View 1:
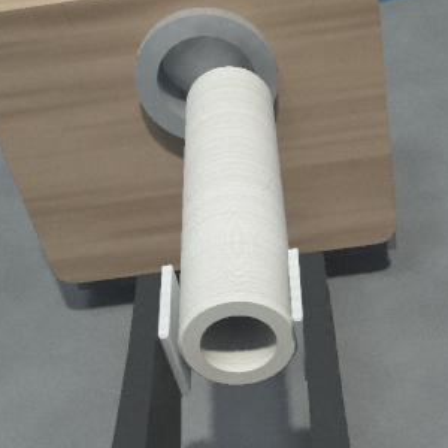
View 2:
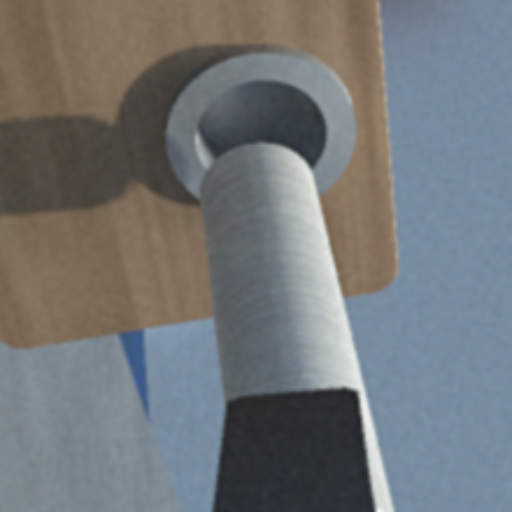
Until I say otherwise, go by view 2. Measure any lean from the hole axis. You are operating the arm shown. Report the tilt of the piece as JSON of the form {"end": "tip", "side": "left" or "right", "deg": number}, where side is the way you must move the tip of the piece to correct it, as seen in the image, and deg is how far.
{"end": "tip", "side": "right", "deg": 2}
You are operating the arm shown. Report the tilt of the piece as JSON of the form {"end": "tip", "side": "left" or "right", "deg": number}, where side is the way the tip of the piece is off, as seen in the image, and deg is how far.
{"end": "tip", "side": "left", "deg": 2}
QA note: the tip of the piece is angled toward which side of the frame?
Left
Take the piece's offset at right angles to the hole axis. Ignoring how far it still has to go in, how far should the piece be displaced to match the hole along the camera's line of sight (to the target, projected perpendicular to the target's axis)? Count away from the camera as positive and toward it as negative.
-5.3 mm
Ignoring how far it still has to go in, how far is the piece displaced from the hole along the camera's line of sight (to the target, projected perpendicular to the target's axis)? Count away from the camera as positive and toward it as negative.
+5.3 mm
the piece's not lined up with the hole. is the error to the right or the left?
to the left
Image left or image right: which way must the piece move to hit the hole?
Image right
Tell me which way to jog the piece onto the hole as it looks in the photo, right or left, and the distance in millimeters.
Right, 2.1 millimeters
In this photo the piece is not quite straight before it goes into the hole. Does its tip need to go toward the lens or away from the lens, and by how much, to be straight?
Away from the lens, 2°
